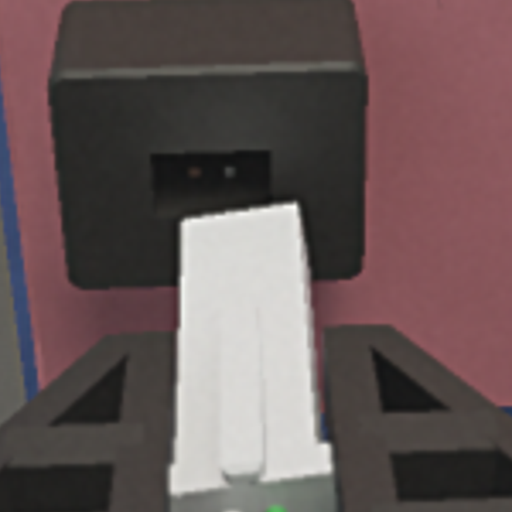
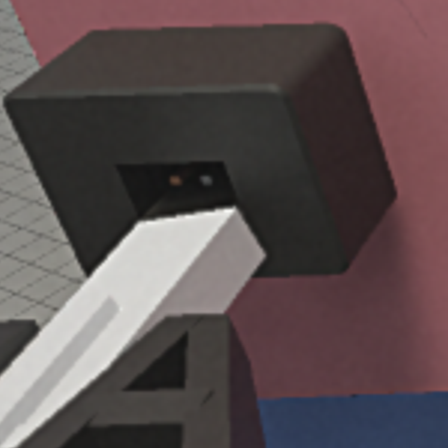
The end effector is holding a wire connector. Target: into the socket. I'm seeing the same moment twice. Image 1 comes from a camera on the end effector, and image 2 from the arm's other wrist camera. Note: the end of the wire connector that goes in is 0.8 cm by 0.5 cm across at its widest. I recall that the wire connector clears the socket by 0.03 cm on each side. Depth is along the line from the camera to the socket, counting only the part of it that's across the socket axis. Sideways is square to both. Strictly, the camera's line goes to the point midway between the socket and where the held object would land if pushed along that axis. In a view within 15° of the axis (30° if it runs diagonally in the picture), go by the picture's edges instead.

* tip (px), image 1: (245, 236)
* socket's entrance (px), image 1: (212, 183)
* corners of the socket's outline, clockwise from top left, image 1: (150, 153), (271, 149), (272, 213), (154, 217)
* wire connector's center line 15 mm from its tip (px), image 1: (250, 394)
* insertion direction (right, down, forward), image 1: [-0.05, -0.48, 0.88]
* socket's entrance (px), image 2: (180, 190)
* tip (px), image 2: (205, 236)
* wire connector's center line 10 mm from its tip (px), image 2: (133, 324)
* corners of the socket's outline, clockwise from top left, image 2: (114, 164), (223, 160), (244, 216), (139, 219)
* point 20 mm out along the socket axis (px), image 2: (14, 365)
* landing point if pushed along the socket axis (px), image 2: (221, 218)
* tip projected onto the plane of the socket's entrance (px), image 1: (245, 215)
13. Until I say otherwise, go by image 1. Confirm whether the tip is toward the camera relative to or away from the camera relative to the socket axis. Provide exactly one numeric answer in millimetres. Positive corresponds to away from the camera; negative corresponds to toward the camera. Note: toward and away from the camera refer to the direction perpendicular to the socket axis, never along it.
2.9
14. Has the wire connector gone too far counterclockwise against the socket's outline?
Yes
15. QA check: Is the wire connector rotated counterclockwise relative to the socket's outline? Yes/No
Yes
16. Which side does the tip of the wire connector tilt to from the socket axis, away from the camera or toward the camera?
toward
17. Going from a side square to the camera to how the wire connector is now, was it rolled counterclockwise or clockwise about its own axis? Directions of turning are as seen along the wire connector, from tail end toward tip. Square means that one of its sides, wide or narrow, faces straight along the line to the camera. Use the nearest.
counterclockwise
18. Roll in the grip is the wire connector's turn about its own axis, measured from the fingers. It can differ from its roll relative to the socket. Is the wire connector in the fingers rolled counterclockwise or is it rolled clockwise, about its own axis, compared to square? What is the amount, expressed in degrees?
counterclockwise, 8°
